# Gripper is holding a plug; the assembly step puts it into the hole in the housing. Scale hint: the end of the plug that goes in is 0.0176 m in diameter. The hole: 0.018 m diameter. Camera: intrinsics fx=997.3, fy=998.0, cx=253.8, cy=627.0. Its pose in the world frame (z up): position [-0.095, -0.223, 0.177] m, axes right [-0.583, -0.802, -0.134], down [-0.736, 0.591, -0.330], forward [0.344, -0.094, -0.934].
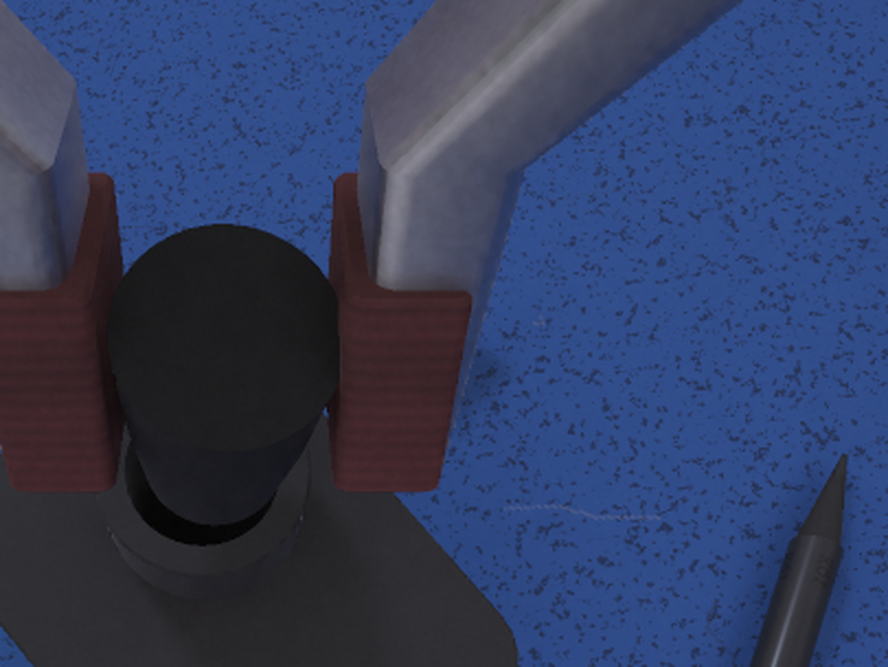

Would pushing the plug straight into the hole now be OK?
No. Tilt the plug's back end 3° to the left, pivoting on its leading end. Shift the plug 1 mm to the left and 1 mm away from the viewer. Then guide it straight in.
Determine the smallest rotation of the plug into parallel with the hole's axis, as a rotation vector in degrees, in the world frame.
[-2, 2, -1]
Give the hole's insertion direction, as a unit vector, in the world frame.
[0.25, 0.02, -0.97]
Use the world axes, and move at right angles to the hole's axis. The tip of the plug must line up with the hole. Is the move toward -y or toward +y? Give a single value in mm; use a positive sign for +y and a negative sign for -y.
0
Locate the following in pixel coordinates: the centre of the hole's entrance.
(202,469)
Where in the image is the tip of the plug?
(214,456)
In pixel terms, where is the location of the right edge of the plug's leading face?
(284,453)
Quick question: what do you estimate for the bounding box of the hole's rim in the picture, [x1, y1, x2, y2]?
[124, 395, 279, 545]
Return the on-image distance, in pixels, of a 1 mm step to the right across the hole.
8.6
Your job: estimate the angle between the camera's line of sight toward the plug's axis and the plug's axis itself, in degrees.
18
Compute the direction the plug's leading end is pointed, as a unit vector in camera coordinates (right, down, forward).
[-0.08, 0.15, 0.99]
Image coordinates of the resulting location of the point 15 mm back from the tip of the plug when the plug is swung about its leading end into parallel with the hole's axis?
(212,404)
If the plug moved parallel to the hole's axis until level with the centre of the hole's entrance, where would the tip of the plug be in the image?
(214,480)
